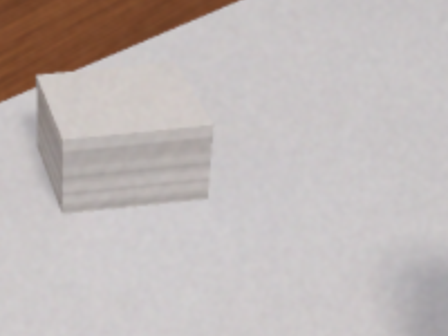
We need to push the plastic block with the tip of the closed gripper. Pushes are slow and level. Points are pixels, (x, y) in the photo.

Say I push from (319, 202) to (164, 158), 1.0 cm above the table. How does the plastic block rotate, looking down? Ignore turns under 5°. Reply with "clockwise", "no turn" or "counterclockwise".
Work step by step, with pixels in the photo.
In the photo, it goes mostly left.
The center of mass is at (120, 135). Projected to the push's height, it's at (119, 144).
The push's line passes through the center of mass.
Pushing left, through the center of mass, slides it with almost no turn.
Answer: no turn
